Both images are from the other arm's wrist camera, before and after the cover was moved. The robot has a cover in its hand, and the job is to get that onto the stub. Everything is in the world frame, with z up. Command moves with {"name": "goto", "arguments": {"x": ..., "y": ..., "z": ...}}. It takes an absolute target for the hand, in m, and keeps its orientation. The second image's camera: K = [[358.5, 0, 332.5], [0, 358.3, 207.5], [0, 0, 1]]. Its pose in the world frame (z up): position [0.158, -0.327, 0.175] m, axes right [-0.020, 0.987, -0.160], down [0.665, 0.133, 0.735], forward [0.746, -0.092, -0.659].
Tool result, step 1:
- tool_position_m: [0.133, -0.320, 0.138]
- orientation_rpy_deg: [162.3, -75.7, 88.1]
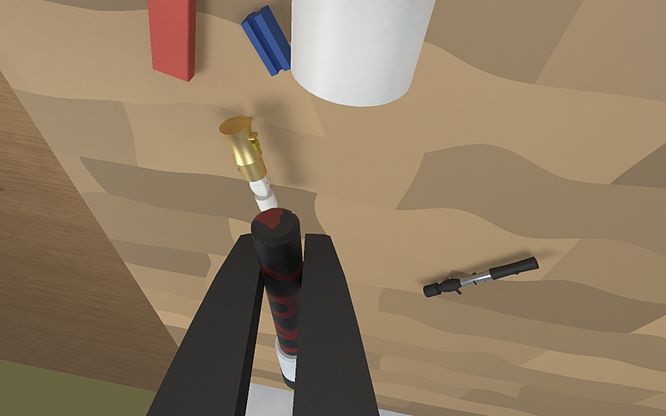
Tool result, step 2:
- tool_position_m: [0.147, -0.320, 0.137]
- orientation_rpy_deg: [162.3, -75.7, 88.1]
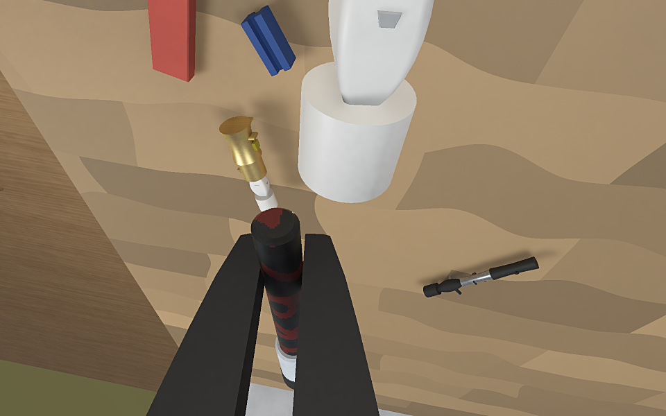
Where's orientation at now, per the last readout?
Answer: [162.3, -75.7, 88.1]
